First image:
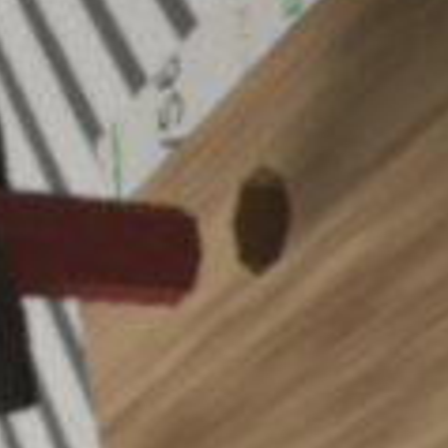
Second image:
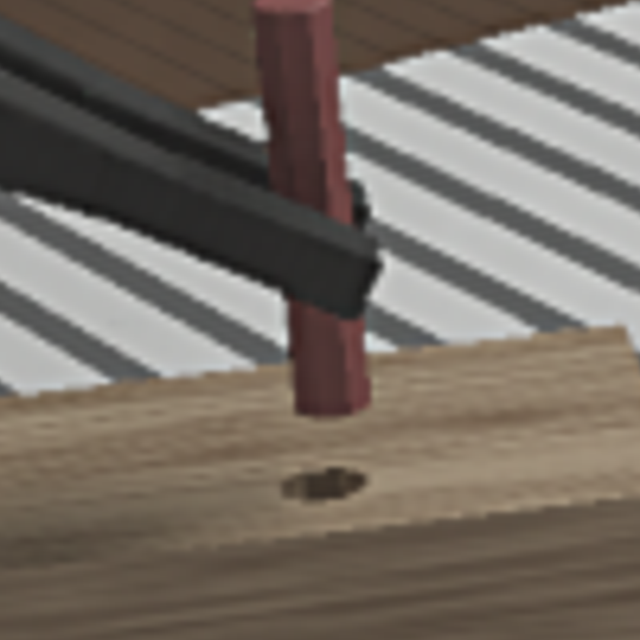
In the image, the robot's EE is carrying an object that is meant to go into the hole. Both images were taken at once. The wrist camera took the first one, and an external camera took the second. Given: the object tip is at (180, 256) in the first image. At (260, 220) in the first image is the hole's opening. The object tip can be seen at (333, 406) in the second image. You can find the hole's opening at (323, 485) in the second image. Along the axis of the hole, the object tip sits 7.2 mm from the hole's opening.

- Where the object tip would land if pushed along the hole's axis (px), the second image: (340, 472)
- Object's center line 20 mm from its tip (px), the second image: (313, 220)
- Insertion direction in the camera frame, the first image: [0.83, 0.02, 0.56]
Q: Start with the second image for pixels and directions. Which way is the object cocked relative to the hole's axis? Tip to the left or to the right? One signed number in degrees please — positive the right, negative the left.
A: 0
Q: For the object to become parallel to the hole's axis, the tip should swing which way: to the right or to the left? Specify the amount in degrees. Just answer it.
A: 0°
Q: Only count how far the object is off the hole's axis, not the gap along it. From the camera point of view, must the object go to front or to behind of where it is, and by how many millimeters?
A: To front, 3 mm
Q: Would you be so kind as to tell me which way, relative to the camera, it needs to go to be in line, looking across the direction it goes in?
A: Toward the camera
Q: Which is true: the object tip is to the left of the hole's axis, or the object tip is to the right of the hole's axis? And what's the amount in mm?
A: 2 mm right
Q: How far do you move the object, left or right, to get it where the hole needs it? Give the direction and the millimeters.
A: 2 mm left
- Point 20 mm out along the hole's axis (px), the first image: (38, 198)
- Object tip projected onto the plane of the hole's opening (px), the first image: (255, 262)
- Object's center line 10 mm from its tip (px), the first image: (67, 247)
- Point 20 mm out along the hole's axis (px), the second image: (303, 299)
